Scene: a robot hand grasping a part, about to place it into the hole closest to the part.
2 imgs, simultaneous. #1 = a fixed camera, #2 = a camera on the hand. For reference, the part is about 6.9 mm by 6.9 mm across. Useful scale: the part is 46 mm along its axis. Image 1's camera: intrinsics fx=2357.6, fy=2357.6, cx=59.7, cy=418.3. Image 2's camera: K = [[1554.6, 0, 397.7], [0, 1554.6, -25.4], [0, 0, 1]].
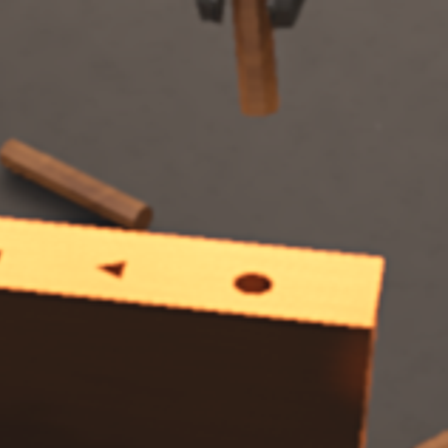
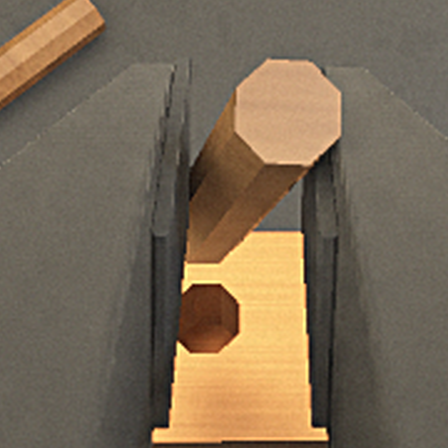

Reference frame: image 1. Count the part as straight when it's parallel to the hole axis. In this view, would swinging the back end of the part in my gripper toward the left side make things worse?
Yes
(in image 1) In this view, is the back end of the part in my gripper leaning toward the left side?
Yes
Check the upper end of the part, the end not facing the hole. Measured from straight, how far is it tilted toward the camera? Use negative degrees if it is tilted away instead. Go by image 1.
-8°
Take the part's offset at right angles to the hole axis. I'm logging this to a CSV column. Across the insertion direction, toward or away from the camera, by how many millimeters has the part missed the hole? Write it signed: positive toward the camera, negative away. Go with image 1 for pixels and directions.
-0.7
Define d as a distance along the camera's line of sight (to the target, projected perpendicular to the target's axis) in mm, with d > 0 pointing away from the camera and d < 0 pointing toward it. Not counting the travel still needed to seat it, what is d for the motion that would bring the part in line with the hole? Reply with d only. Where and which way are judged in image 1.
-0.7
